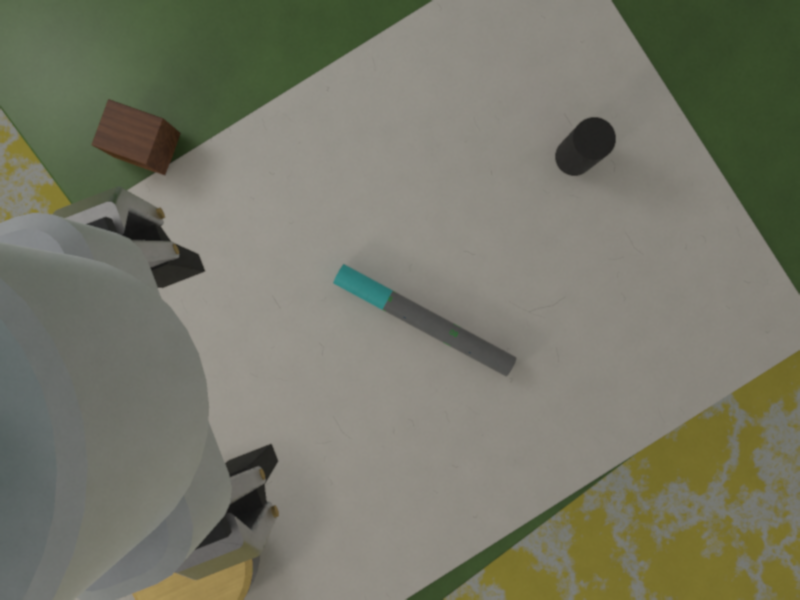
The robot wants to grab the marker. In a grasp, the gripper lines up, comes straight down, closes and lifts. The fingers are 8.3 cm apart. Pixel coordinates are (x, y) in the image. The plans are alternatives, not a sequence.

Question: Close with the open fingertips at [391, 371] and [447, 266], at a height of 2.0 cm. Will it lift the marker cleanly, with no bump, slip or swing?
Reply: No

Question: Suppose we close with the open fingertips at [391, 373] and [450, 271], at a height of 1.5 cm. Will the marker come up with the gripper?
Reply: No

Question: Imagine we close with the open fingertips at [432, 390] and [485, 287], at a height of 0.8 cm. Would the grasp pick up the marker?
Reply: Yes

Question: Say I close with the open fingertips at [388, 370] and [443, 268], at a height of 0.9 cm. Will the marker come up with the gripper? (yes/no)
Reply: yes

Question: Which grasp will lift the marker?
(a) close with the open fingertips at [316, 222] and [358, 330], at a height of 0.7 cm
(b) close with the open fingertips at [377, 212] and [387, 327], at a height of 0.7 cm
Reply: (b)

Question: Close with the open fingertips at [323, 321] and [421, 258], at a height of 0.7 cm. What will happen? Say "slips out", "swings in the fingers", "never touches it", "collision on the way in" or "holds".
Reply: holds

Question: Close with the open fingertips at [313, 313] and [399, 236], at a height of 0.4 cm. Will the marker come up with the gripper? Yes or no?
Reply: Yes

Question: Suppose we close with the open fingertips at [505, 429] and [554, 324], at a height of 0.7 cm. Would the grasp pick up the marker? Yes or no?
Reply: No

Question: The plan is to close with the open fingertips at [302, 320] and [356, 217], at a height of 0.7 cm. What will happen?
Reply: It's held firmly, and lifts cleanly.
